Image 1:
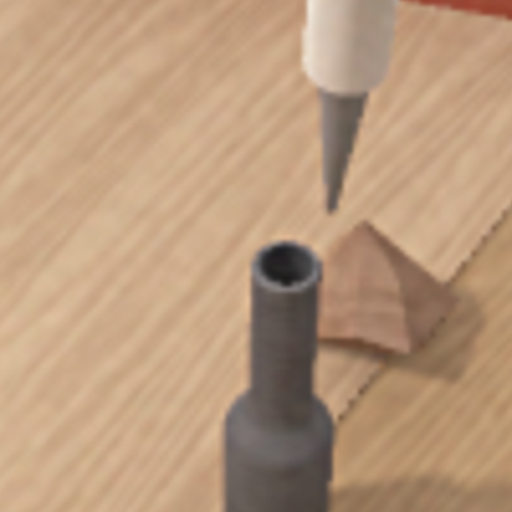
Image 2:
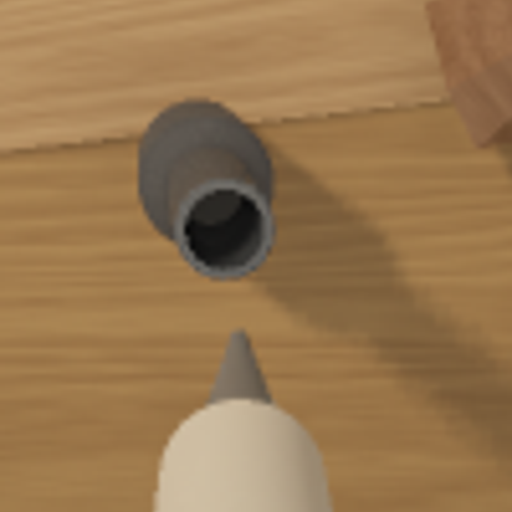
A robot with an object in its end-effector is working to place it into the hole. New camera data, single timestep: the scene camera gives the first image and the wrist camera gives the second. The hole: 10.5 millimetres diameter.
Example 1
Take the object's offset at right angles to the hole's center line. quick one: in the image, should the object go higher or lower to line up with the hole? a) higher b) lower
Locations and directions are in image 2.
a
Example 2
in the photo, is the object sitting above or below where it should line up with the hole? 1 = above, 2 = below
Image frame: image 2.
2
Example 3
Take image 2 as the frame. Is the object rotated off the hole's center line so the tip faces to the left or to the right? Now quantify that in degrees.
Right, 4°
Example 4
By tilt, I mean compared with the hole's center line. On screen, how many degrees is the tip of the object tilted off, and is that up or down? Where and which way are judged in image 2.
5°, up
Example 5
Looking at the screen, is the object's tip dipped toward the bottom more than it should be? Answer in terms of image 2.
No
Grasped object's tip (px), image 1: (330, 209)
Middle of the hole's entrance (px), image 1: (286, 264)
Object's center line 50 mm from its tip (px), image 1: (351, 14)
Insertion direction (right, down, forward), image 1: [-0.06, 0.55, 0.83]
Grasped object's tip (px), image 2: (238, 337)
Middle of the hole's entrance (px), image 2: (224, 229)
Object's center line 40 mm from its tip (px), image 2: (242, 487)
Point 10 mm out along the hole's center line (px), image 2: (230, 242)
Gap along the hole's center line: 20.6 mm
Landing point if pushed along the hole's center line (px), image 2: (227, 299)
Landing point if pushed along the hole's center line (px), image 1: (325, 287)
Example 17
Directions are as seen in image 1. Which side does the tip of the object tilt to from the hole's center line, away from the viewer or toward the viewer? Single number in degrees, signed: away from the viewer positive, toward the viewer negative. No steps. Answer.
+6
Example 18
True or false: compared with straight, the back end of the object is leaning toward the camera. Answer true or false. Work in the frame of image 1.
true
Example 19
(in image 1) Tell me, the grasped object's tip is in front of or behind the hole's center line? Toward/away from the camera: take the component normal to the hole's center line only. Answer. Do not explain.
In front
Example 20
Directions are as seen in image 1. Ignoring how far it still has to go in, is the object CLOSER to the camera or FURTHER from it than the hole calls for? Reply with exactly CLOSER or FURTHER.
CLOSER
